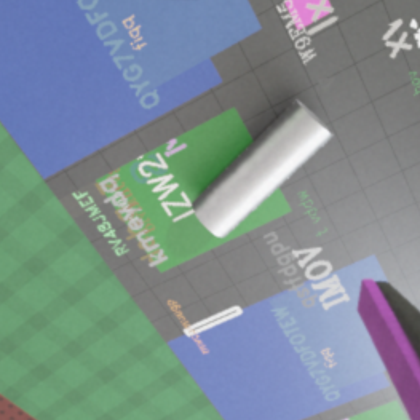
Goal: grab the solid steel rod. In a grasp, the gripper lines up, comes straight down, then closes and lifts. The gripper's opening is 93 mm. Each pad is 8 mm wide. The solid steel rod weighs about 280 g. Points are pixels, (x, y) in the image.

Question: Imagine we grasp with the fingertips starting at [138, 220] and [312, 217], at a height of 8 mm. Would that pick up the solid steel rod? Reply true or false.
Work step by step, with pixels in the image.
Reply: Way in: clear.
The fingers overlap it by 17 mm from their tips.
They meet a corner or a slope.
That's too steep for friction to hold.
Answer: false
